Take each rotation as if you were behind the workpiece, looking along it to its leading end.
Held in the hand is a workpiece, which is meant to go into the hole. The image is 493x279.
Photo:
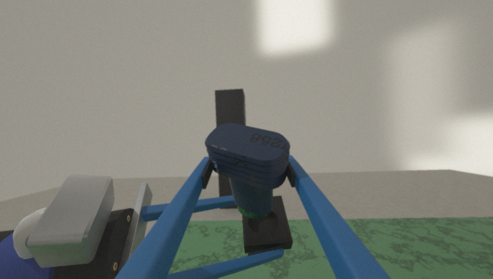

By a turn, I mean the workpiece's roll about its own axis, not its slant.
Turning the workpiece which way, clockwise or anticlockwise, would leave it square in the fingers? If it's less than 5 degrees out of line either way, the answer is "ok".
Anticlockwise

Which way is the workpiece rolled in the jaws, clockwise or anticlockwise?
Clockwise
